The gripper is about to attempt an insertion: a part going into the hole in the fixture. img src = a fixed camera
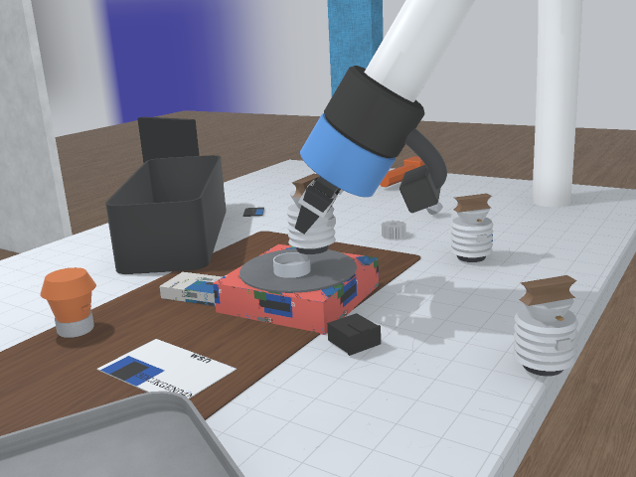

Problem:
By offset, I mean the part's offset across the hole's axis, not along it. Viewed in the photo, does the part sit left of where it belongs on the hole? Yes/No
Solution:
No
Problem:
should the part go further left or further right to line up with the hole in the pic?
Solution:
further left
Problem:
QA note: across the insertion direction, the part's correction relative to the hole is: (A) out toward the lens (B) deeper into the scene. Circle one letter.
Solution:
A
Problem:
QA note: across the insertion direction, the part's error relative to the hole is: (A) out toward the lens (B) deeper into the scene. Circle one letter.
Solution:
B
